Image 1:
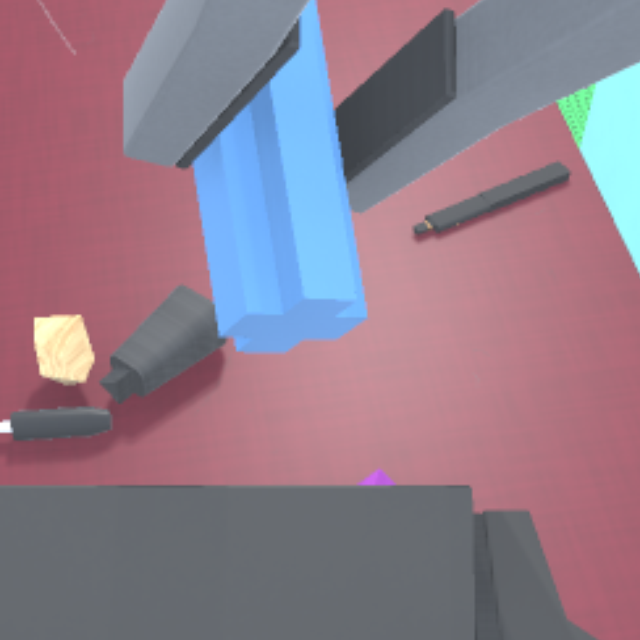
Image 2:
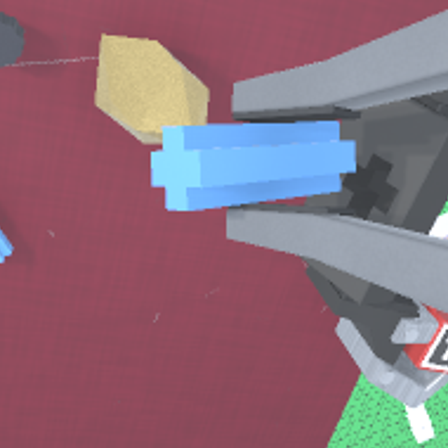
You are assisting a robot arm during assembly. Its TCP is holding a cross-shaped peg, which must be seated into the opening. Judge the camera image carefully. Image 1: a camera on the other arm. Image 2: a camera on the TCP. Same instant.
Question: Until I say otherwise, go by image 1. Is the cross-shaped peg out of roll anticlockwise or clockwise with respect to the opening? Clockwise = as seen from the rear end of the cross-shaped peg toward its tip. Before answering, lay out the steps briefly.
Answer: Across its tip, its midline runs from [232, 325] to [351, 329]
Matched to the opening, that would run from [225, 337] to [362, 317]
So it's rolled about 26° anticlockwise
=> Anticlockwise

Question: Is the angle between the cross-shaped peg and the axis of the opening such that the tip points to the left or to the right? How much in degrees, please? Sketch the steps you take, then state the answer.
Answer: Tip at [294, 327]
20 mm back along its center line: [267, 159]
If it were straight, that would be at [293, 157]
The difference has a component of 25.8 px to the left
At about 8.7 px/mm, that's 25.8 / 8.7 = 3.0 mm
Its rear end leans asin(3.0 / 20) = 9° that way, so its tip points to the right
=> 9° right

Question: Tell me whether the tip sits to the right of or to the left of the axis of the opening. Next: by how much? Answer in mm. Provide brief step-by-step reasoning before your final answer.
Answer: Tip at [294, 327], opening at [236, 506]
Gap along the axis ≈ 20.7 mm
Pushed straight in, it lands at [294, 507]
Its miss has a component of 58.5 px to the right
Scale that way ≈ 8.94 px/mm
Offset = 58.5 / 8.94 = 6.5 mm
=> 6.5 mm right

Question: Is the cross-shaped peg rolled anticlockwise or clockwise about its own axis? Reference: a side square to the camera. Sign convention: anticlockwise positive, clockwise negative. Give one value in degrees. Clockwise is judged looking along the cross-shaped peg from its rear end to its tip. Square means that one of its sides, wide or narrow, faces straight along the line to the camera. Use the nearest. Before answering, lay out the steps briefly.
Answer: Across its tip, its midline runs from [232, 325] to [351, 329]
Square to the camera, that would run from [225, 340] to [363, 314]
So it's rolled about 34° anticlockwise
=> 34
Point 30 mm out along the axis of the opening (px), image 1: [236, 246]
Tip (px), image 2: [328, 156]
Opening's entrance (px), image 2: [369, 187]
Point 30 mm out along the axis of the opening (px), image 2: [292, 181]
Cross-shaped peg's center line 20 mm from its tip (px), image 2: [265, 161]
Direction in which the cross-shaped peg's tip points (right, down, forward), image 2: [0.77, -0.13, 0.62]
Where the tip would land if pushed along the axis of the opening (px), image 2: [378, 163]
